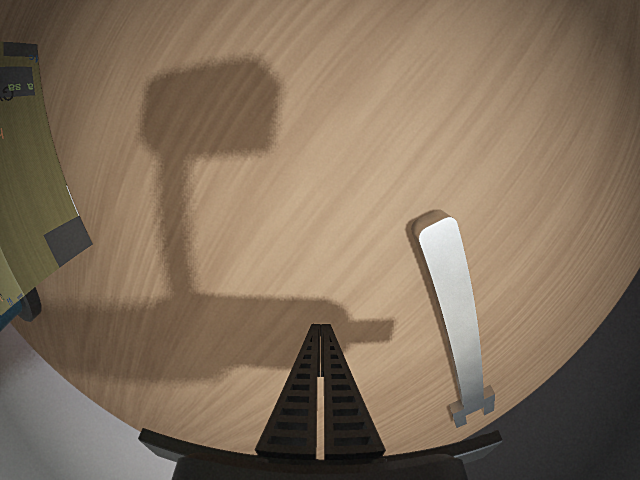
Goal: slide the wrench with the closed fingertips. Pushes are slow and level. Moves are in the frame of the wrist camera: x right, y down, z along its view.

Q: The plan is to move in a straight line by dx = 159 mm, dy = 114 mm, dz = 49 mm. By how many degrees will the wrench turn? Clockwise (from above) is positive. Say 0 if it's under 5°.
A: -11

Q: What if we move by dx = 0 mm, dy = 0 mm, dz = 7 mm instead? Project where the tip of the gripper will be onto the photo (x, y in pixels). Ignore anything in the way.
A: (320, 322)
